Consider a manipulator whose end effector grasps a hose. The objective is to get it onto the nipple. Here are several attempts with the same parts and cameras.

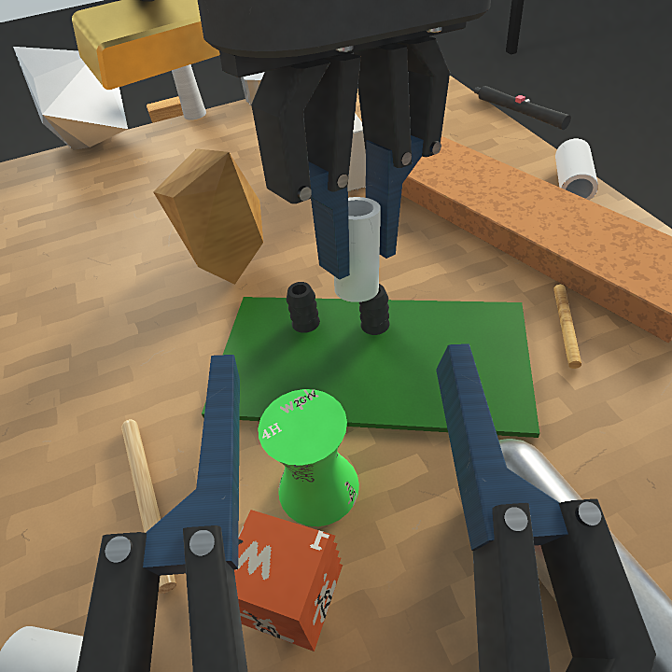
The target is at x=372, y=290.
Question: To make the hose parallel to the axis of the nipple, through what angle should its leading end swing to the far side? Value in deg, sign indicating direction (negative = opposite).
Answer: 7

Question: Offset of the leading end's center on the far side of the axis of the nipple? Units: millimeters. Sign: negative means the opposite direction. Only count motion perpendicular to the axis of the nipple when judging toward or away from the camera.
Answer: -0.7

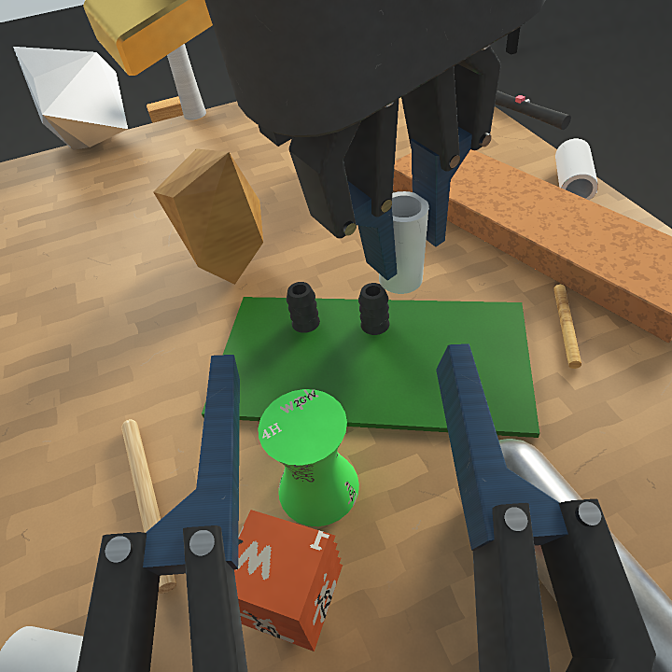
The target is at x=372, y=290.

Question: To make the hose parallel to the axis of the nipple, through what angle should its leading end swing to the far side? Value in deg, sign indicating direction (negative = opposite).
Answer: -3

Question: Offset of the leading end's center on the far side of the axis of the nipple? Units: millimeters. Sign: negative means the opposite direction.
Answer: 5.0

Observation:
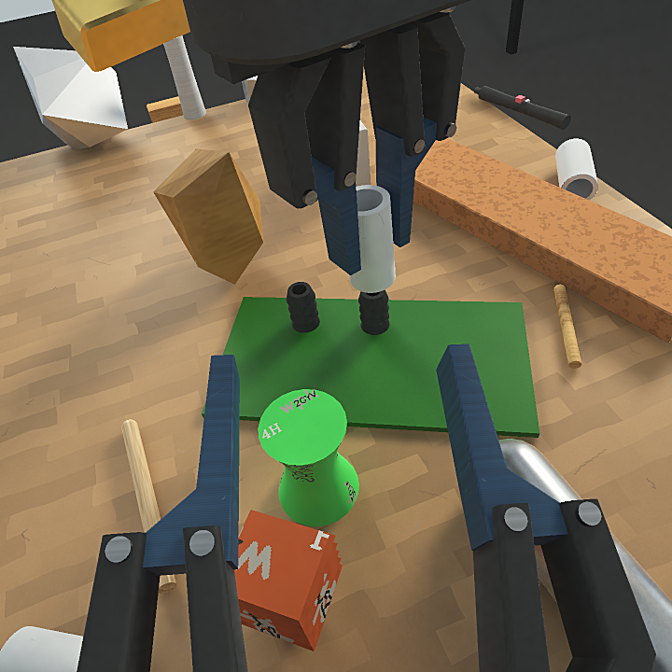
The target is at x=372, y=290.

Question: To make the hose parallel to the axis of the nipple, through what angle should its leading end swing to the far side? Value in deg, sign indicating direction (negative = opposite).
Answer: -1

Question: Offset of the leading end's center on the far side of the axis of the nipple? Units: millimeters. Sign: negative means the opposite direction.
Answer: -2.8

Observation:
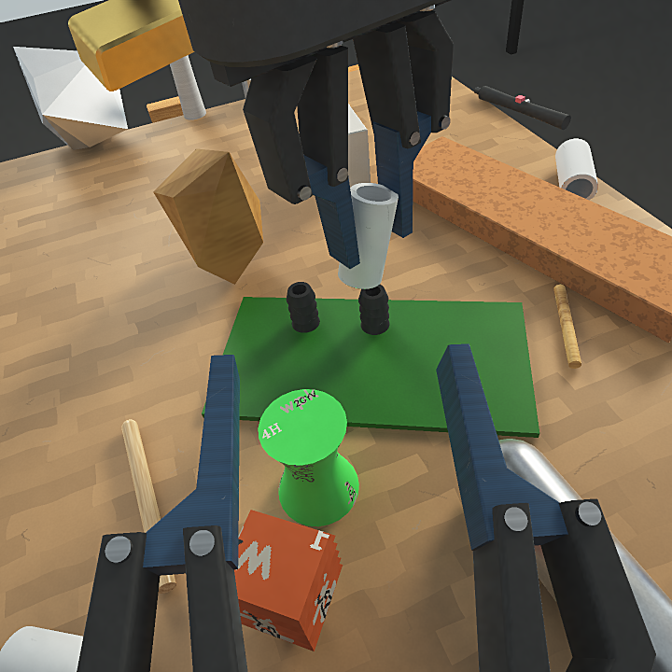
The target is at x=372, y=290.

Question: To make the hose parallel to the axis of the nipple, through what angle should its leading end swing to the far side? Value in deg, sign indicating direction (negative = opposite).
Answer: 8

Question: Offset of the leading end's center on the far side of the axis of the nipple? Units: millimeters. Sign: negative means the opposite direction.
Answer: 2.5

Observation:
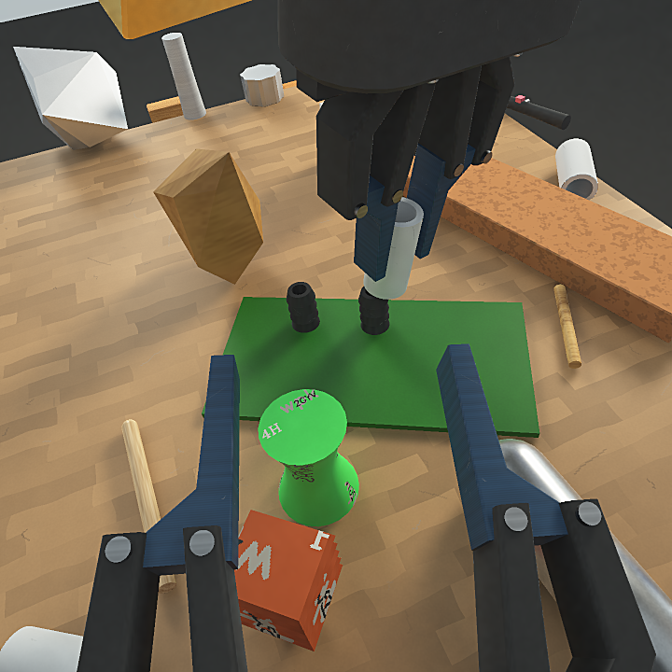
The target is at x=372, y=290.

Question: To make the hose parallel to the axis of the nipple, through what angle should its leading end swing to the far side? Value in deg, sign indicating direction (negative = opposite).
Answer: -2

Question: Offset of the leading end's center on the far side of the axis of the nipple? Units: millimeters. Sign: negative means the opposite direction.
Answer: 1.9

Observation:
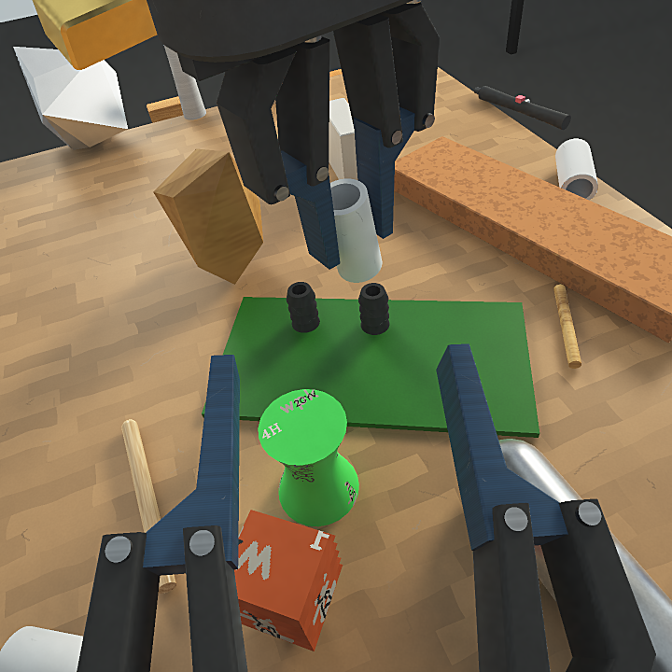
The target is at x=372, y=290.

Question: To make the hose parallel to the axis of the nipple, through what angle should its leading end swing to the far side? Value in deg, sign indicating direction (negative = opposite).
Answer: -9

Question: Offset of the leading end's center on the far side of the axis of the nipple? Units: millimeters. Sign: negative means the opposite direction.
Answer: 2.6

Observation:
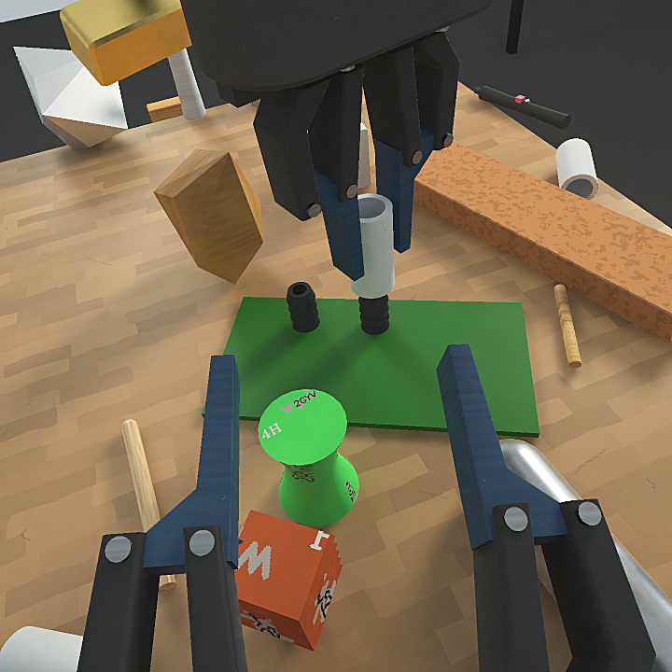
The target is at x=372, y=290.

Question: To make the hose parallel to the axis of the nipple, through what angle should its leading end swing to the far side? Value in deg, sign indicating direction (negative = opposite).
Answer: 0

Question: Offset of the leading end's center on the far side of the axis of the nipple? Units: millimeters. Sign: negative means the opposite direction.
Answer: 0.0

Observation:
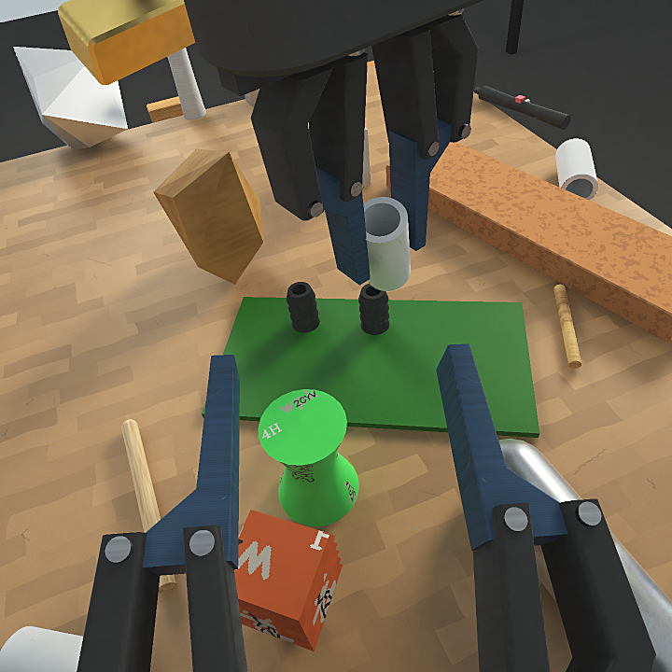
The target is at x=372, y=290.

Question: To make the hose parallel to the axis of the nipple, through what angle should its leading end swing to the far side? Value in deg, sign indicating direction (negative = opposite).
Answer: -21

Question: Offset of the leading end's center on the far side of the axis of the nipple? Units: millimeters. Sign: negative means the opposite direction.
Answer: -0.2
